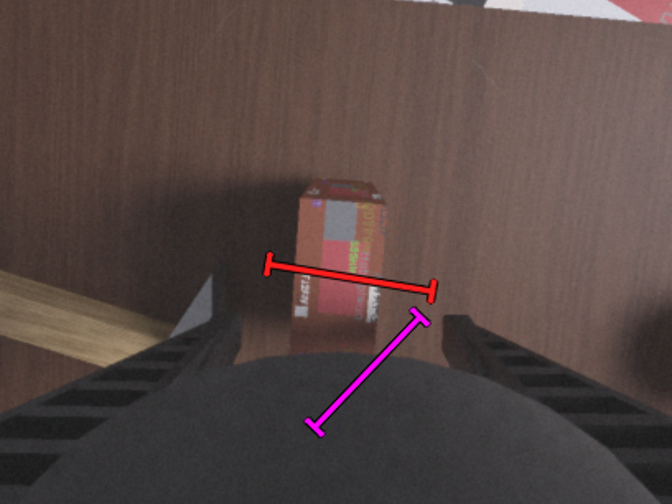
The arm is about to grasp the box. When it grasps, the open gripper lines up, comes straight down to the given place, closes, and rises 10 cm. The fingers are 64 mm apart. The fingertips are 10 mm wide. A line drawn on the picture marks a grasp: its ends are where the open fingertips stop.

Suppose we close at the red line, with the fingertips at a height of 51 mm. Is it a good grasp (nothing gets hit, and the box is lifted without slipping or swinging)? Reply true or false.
true
